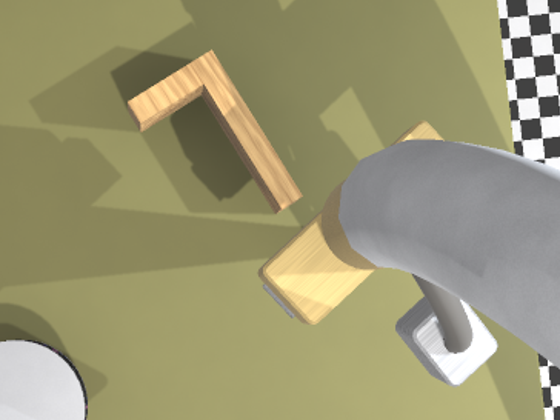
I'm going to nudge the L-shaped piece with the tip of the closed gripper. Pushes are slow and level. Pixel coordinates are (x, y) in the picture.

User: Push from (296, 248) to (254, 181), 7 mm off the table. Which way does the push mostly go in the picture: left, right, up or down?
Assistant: up

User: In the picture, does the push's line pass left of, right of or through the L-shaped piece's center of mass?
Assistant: Through it

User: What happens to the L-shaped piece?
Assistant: It slides along with almost no turn.
